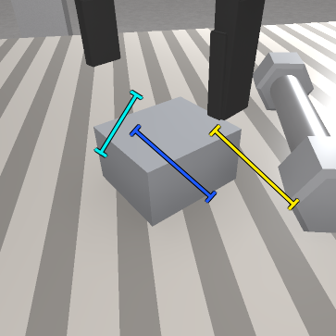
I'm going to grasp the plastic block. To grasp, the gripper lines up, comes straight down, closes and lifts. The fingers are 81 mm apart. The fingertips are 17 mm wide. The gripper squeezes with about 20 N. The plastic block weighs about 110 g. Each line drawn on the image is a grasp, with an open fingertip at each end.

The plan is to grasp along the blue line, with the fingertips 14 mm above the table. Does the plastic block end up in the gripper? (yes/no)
yes
